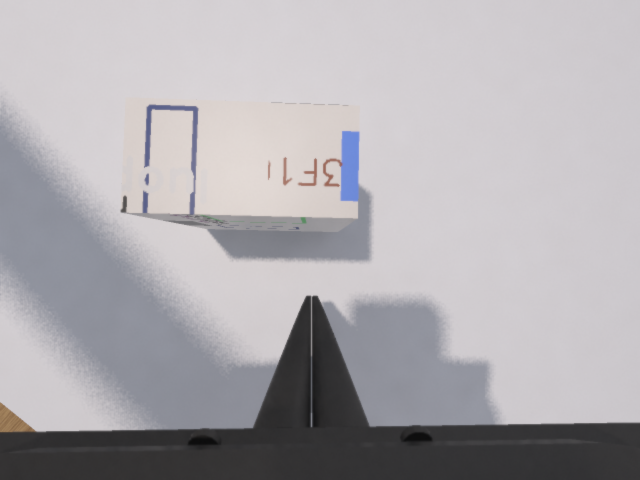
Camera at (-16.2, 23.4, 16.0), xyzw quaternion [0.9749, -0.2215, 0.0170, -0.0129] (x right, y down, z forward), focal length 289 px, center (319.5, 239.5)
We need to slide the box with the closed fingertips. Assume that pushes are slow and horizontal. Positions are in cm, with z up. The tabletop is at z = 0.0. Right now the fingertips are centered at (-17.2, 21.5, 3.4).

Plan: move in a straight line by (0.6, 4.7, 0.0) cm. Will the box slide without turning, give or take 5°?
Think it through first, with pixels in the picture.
The push goes from (311, 299) to (277, 197).
In the picture, it goes mostly up.
The center of mass is at (262, 184).
The push's line passes right of the center of mass.
Pushing up, right of the center of mass, turns it counterclockwise.
Answer: No.

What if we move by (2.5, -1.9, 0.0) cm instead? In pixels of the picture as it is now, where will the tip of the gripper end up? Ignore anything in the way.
(383, 313)

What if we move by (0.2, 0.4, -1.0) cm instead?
(310, 286)
